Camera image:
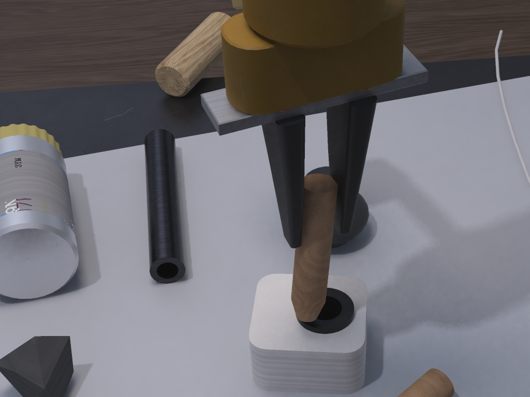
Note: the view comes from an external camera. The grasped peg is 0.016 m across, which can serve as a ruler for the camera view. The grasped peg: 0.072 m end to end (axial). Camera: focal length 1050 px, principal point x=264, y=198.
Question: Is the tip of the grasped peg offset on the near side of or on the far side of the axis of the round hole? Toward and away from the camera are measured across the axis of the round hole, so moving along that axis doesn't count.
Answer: near side

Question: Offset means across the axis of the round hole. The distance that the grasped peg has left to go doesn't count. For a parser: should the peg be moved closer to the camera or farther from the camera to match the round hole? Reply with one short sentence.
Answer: It should be moved farther from the camera.

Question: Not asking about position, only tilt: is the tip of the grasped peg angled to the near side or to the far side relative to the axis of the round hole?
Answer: near side

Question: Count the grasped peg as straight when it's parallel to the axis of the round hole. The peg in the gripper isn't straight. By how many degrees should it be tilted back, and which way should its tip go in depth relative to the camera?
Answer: 7°, tip away from the camera

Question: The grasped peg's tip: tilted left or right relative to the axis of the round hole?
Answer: left

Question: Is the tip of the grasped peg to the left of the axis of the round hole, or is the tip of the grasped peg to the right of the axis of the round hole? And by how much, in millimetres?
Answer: left, 9 mm

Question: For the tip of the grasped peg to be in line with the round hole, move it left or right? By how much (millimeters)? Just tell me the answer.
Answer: right, 9 mm
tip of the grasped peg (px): x=306, y=315
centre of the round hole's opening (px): x=324, y=307
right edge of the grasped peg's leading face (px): x=317, y=315
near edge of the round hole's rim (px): x=325, y=320
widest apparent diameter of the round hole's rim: 34 px
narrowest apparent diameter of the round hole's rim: 24 px
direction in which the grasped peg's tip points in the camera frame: [-0.06, 0.85, 0.53]
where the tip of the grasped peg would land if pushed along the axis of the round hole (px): x=306, y=321
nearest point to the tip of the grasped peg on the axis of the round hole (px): x=324, y=301
